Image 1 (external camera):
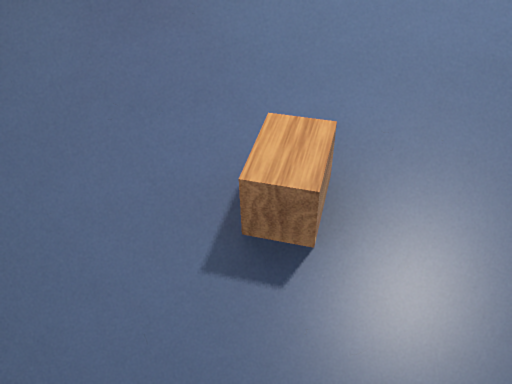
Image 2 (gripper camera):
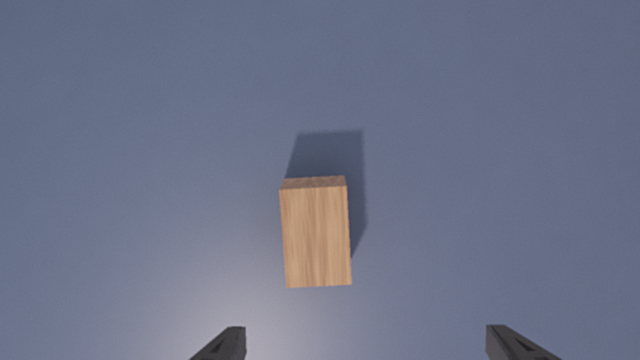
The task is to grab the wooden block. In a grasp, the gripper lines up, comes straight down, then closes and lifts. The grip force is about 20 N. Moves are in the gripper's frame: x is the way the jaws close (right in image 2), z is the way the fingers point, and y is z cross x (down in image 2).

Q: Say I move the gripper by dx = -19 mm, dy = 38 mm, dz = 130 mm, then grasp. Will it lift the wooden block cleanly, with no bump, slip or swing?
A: No.

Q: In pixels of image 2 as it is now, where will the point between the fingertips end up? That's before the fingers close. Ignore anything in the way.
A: [313, 295]

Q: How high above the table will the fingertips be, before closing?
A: 23 mm
